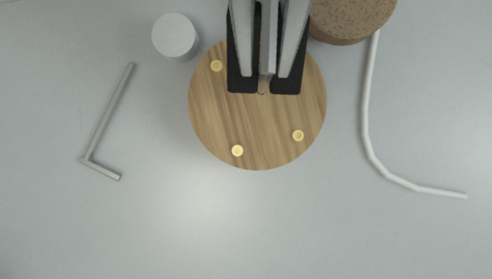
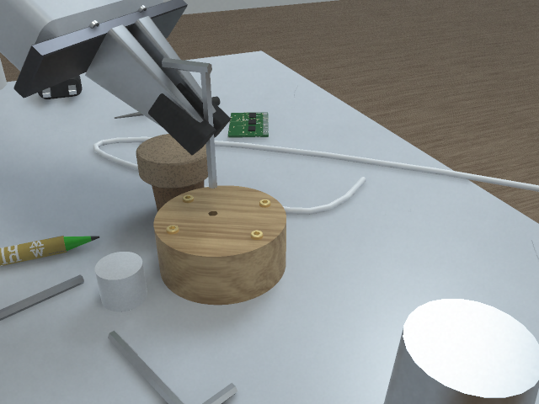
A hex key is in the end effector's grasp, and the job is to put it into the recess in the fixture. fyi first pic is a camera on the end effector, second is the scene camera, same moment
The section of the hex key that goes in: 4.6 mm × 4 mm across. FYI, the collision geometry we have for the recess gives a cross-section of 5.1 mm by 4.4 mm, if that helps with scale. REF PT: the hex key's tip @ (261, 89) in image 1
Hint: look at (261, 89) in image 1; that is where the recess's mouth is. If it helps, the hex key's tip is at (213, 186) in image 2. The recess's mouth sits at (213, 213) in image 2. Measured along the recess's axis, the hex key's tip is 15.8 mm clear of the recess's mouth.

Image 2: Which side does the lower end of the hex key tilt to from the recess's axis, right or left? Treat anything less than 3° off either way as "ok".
ok
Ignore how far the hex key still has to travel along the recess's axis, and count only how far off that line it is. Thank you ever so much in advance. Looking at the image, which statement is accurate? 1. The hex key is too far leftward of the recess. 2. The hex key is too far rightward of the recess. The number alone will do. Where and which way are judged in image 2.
2
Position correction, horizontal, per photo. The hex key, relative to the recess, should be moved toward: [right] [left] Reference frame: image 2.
Left
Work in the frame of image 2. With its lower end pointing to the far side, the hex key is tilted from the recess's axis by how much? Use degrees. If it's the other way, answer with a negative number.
0
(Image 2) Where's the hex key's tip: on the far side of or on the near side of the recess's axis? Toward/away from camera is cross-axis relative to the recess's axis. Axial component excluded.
near side
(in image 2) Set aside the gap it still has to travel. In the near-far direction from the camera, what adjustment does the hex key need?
Move it farther from the camera.
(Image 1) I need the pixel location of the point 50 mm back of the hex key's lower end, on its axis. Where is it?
(266, 69)
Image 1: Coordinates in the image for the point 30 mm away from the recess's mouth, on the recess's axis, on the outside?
(263, 81)
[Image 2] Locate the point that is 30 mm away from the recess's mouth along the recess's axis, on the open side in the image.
(209, 159)
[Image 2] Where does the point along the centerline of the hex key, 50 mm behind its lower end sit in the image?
(206, 86)
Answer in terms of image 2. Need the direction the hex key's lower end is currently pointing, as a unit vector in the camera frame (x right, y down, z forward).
[0.01, 0.86, 0.51]
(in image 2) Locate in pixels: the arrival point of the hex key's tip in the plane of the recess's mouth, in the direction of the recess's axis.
(215, 214)
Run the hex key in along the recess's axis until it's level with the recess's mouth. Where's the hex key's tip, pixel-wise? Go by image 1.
(260, 92)
